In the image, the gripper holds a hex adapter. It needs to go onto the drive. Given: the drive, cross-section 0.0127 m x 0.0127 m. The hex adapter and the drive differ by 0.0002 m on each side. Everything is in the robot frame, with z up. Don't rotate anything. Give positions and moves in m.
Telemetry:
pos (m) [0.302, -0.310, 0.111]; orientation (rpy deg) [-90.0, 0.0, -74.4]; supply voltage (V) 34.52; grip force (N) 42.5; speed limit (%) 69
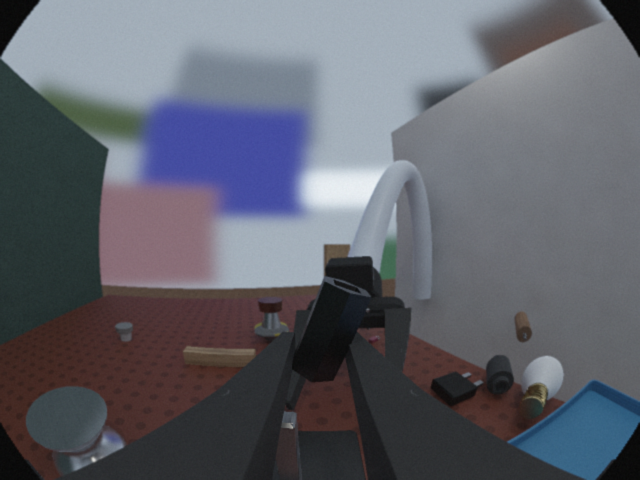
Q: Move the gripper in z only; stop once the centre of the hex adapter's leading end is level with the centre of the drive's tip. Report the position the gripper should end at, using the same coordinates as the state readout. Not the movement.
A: [0.302, -0.310, 0.090]
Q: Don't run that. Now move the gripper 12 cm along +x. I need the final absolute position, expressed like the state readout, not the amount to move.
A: [0.422, -0.310, 0.111]
